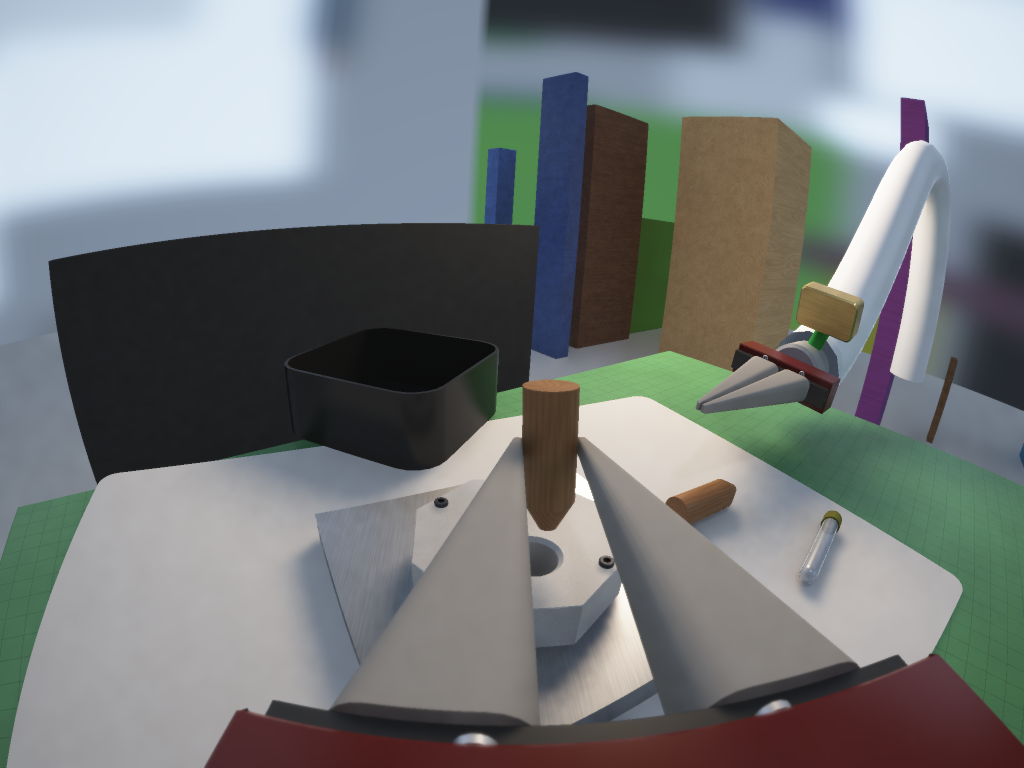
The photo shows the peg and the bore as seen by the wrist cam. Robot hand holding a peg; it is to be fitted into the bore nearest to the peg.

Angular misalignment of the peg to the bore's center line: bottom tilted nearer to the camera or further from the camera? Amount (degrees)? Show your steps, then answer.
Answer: If it were straight, the peg would be seen about 53° from end-on
It's seen about 61° from end-on
Its rear end leans 61 - 53 = 8° further from the camera, so its bottom points nearer to the camera
Answer: 8° nearer
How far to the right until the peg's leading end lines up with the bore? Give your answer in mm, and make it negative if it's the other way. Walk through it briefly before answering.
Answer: Bottom at [547, 526], bore at [532, 555]
Gap along the axis ≈ 14.2 mm
Pushed straight in, it lands at [544, 555]
Its miss has a component of 11.3 px to the right
Scale that way ≈ 2.59 px/mm
Offset = 11.3 / 2.59 = 4.4 mm
Answer: -4.4
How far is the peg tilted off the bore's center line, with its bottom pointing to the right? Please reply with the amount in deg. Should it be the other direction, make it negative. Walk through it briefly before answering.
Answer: Bottom at [547, 526]
50 mm back along its center line: [551, 395]
If it were straight, that would be at [561, 402]
The difference has a component of 11.0 px to the left
At about 3.03 px/mm, that's 11.0 / 3.03 = 3.6 mm
Its rear end leans asin(3.6 / 50) = 4° that way, so its bottom points to the right
Answer: +4
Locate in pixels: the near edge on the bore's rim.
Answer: [530, 573]
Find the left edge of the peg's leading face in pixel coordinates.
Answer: [538, 526]
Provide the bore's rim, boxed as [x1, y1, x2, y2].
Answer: [505, 538, 559, 573]
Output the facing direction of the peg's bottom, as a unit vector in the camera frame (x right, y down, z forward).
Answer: [0.00, 0.98, 0.21]
